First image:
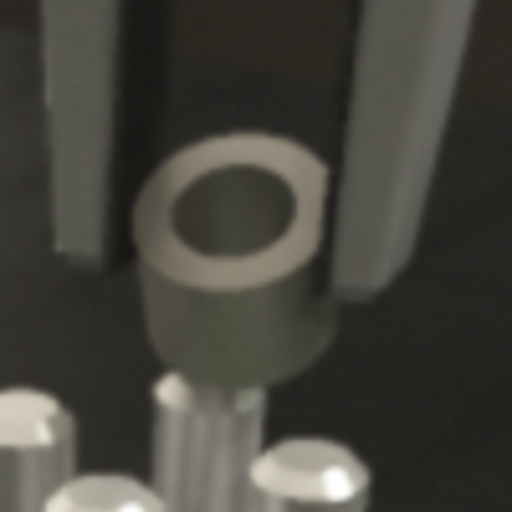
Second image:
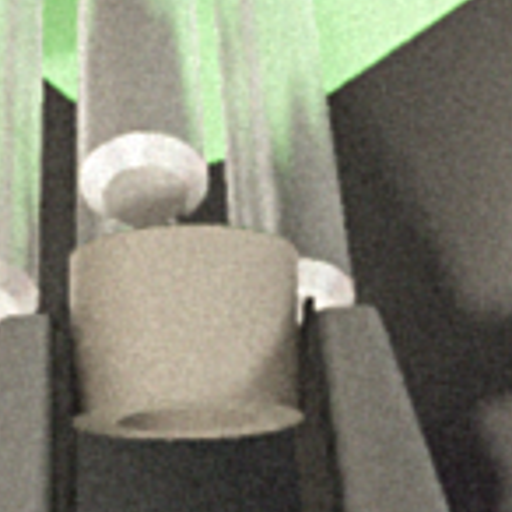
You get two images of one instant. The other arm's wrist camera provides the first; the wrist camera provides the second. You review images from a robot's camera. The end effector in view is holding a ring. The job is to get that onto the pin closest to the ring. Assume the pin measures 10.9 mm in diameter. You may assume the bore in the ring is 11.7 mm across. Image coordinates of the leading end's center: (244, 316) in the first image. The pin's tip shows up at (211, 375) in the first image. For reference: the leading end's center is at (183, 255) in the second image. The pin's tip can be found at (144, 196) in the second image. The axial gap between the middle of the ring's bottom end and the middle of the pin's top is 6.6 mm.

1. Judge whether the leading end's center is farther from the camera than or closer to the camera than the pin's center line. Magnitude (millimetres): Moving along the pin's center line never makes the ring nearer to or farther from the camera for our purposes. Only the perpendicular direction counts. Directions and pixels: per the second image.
farther, 0.4 mm
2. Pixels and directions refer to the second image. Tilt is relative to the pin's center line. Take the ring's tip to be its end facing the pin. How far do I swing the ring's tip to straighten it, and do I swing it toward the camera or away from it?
28°, away from the camera
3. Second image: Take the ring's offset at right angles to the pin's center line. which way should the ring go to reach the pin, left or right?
left
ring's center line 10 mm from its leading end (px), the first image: (236, 241)
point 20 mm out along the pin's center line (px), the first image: (224, 173)
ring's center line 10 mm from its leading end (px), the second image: (186, 373)
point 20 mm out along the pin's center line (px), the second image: (151, 378)
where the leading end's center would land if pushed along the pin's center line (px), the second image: (180, 198)
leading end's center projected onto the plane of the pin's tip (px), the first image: (239, 381)
